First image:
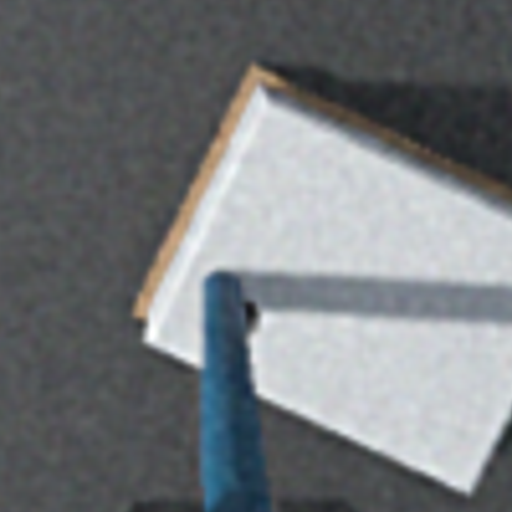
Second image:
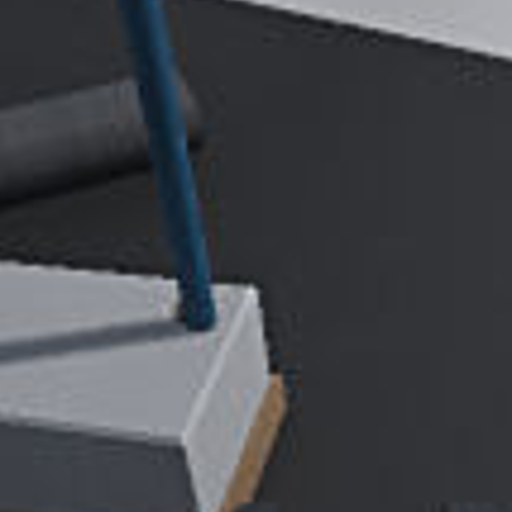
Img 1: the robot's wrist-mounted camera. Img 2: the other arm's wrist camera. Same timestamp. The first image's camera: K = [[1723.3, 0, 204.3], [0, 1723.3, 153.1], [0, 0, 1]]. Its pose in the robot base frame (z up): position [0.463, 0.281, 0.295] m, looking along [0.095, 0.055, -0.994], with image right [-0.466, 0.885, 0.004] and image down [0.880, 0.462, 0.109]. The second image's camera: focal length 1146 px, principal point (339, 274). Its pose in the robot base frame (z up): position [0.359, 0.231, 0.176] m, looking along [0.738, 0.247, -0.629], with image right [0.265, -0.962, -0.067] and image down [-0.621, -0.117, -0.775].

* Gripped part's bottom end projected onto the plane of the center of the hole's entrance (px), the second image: (201, 323)
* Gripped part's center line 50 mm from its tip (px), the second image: (157, 91)
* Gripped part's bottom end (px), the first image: (221, 288)
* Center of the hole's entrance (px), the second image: (183, 309)
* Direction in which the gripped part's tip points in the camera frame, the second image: [0.07, 0.77, 0.63]
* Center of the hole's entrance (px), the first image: (240, 320)
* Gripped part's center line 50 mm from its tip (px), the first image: (227, 364)

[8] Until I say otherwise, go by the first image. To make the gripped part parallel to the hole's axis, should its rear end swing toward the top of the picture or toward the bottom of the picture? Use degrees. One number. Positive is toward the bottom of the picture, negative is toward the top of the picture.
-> 0
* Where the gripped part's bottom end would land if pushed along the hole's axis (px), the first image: (221, 288)
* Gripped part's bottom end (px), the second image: (201, 322)
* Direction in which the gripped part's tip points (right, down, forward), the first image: [0.00, -0.11, 0.99]
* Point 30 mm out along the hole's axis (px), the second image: (157, 180)

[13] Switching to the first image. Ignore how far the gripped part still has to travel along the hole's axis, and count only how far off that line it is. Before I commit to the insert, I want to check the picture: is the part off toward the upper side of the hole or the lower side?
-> It's off toward the upper side in the picture.

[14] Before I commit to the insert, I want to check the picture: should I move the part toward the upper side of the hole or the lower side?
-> Move it toward the lower side in the picture.

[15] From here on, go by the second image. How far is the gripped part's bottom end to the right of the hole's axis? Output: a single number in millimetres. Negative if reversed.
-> 3
